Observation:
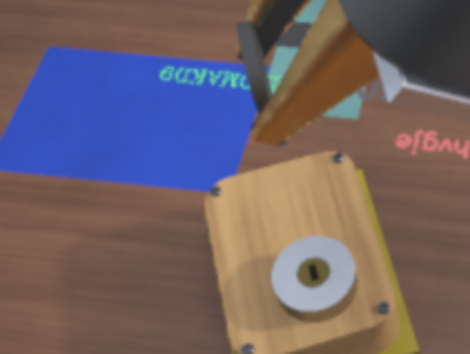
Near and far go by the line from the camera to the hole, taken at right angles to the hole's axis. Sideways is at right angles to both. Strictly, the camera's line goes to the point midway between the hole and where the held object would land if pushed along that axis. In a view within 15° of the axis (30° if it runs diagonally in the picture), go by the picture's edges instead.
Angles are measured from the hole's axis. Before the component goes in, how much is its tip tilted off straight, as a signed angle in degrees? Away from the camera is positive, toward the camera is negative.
+4.9°

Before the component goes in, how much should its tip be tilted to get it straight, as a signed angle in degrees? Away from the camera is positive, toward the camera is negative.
-4.9°

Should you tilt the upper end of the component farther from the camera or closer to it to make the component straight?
farther

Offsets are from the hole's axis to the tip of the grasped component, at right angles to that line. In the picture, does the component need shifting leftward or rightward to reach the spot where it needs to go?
It needs shifting leftward.

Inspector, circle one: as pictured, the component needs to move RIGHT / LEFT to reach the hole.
Left
